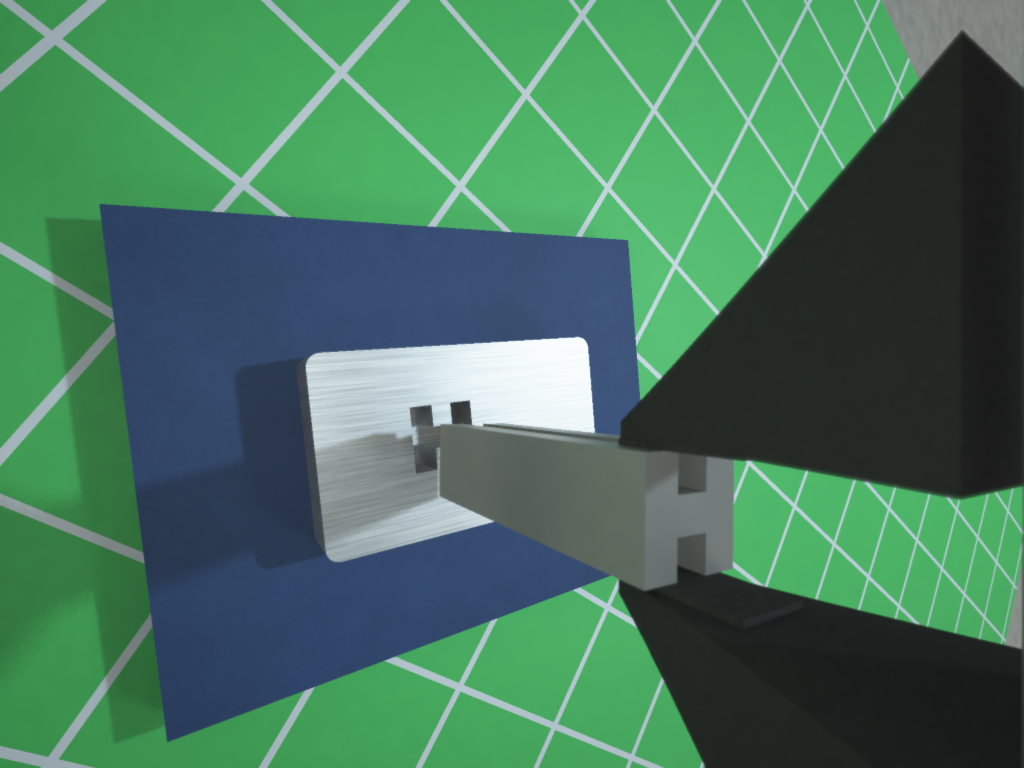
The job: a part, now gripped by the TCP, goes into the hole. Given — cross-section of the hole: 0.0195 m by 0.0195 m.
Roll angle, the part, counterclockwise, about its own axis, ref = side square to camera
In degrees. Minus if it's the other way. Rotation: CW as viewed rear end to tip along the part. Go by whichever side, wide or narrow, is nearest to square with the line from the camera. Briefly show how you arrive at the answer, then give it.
Across its tip, its midline runs from (471, 493) to (473, 423)
Square to the camera, that would run from (463, 492) to (481, 424)
So it's rolled about 15° counterclockwise
Final answer: 15
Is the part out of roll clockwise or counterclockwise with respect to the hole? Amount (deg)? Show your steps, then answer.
Across its tip, its midline runs from (471, 493) to (473, 423)
Matched to the hole, that would run from (475, 492) to (469, 423)
So it's rolled about 7° clockwise
Final answer: Clockwise, 7 degrees
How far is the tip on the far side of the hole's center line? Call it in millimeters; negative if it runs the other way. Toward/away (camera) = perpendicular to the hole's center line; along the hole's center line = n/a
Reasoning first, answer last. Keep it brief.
Tip at (472, 458), hole at (443, 435)
Gap along the axis ≈ 15.6 mm
Pushed straight in, it lands at (449, 452)
Its miss has a component of 9.7 px to the far side
Scale that way ≈ 3.05 px/mm
Offset = 9.7 / 3.05 = 3.2 mm
Final answer: 3.2
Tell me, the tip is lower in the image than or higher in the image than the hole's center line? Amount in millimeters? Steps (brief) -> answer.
Tip at (472, 458), hole at (443, 435)
Gap along the axis ≈ 15.6 mm
Pushed straight in, it lands at (449, 452)
Its miss has a component of 15.0 px toward the bottom of the picture
Scale that way ≈ 3.34 px/mm
Offset = 15.0 / 3.34 = 4.5 mm
Final answer: Lower, 4.5 mm
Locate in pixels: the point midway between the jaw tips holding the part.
(645, 502)
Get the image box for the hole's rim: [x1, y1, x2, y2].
[410, 400, 475, 473]
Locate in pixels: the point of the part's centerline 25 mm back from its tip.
(519, 470)
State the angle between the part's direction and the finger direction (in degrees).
0 degrees
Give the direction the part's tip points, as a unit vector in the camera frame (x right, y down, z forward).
[-0.51, 0.00, 0.86]
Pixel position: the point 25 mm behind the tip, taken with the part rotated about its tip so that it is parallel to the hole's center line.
(519, 470)
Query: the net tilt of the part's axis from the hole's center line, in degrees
0 degrees
